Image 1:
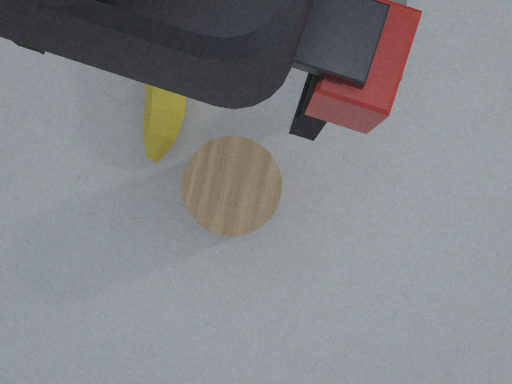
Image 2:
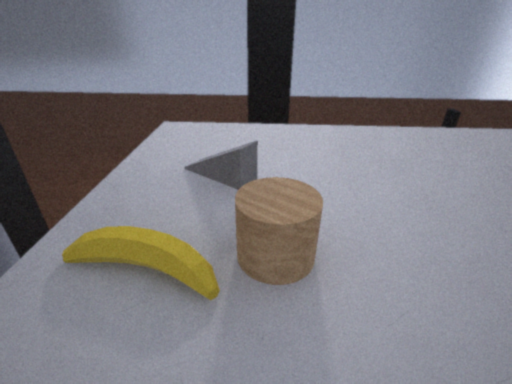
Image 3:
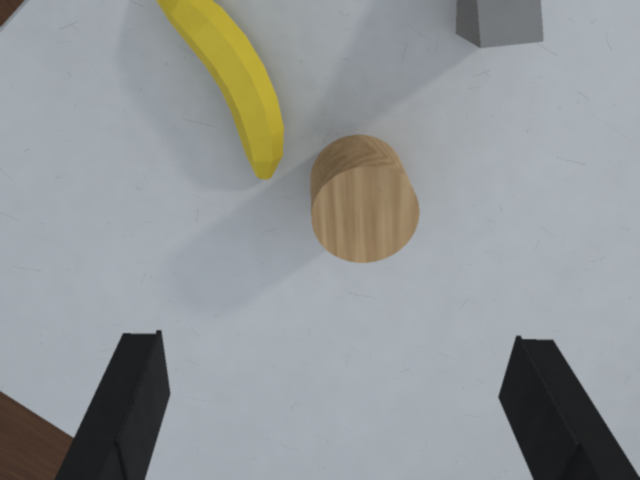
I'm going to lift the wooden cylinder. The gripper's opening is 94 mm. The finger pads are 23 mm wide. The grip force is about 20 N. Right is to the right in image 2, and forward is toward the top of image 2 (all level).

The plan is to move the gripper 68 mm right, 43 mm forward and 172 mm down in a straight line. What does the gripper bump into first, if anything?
The wooden cylinder
